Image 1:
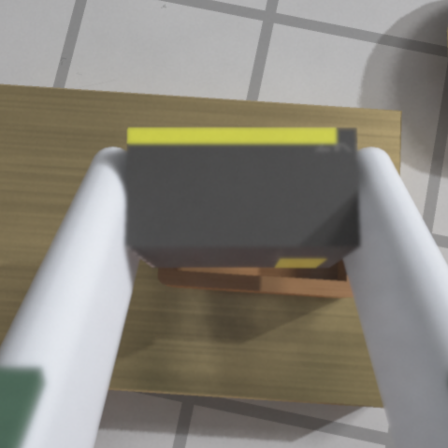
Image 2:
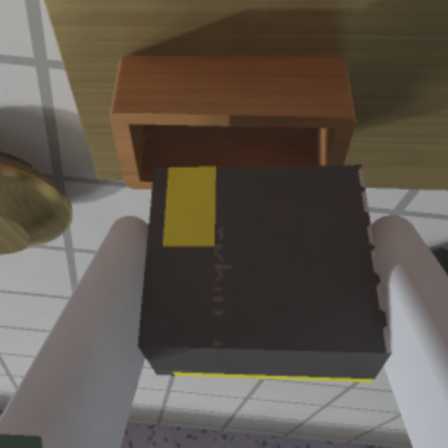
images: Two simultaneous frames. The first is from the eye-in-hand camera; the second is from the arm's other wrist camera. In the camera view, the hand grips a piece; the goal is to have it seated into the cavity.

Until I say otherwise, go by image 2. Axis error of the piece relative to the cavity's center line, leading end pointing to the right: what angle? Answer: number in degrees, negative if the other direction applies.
-1
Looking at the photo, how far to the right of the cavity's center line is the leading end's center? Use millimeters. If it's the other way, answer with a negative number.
5.1
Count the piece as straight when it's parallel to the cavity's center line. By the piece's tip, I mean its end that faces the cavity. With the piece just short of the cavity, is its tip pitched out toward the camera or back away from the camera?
Out toward the camera
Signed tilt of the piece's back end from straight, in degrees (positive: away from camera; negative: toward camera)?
+2°
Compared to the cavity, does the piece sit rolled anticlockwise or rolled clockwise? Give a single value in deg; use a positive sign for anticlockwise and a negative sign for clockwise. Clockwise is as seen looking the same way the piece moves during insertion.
4
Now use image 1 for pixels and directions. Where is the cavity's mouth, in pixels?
(262, 228)
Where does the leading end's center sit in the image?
(240, 222)
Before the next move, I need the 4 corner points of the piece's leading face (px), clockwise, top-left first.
(154, 177), (326, 177), (329, 267), (152, 267)
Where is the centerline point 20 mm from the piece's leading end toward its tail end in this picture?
(241, 201)
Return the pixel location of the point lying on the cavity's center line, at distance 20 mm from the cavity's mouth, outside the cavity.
(268, 214)
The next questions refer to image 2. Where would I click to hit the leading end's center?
(255, 191)
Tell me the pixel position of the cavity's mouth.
(229, 157)
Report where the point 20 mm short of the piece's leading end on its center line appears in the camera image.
(259, 296)
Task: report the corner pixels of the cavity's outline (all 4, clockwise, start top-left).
(128, 123), (335, 128), (320, 187), (139, 181)
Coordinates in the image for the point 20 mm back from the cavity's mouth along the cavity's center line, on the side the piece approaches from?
(228, 251)
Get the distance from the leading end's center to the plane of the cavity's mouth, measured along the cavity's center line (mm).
7.7
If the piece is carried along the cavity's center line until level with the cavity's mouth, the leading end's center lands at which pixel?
(255, 158)
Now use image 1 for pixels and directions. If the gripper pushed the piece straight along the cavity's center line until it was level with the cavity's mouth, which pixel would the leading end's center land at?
(240, 227)
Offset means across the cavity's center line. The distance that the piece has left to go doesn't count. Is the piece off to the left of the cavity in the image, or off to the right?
It's off to the left.
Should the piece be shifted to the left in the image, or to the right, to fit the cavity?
It should be shifted to the right.
